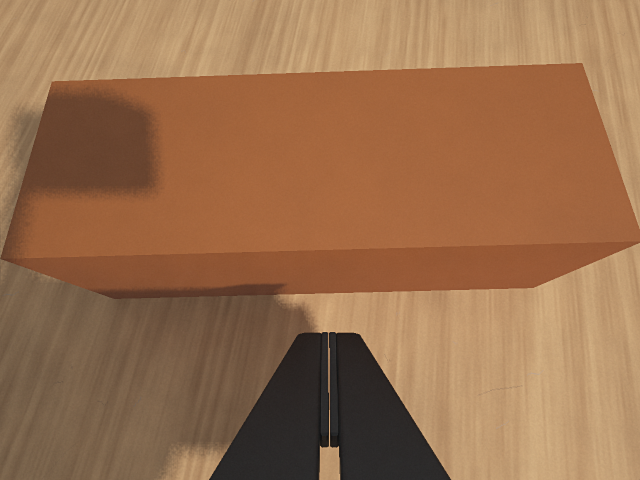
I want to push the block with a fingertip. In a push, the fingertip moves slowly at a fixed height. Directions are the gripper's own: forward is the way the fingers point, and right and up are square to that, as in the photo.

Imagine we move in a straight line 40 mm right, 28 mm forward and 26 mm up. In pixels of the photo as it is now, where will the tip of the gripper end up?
[459, 208]

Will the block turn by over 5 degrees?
Yes

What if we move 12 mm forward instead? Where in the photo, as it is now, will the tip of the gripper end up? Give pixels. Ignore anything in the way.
[328, 310]

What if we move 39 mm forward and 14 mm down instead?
[328, 294]

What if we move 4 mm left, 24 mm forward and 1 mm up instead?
[316, 284]
